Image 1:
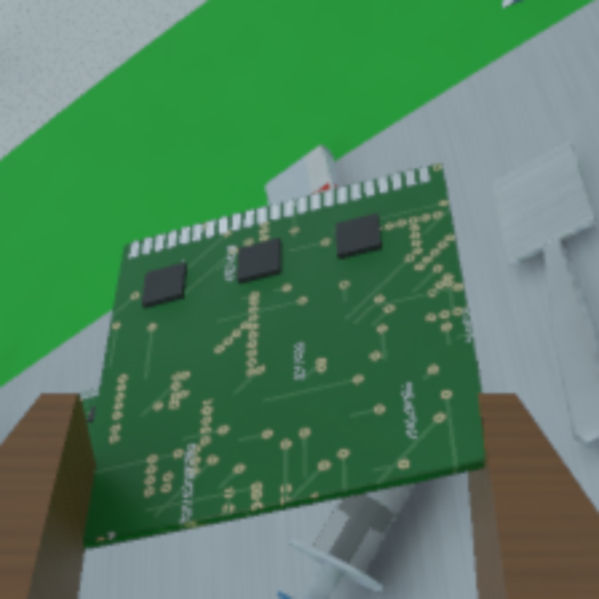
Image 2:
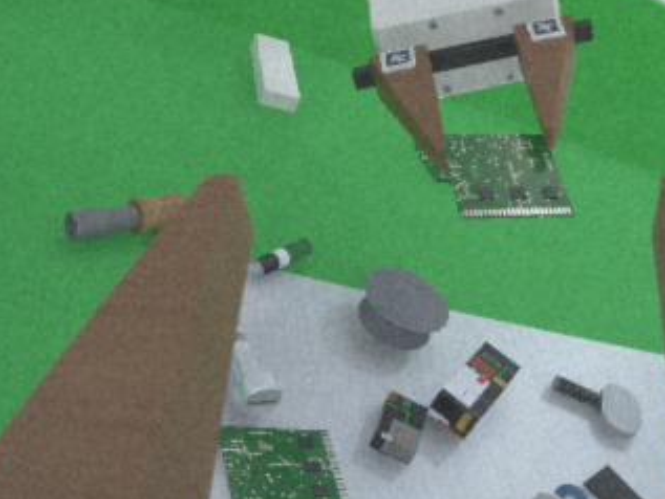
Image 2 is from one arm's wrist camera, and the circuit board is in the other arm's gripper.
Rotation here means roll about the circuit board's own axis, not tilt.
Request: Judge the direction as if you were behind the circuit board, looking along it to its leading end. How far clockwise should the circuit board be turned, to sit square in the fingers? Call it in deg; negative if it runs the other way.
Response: +16
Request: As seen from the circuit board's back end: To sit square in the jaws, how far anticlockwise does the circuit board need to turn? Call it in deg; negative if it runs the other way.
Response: -16
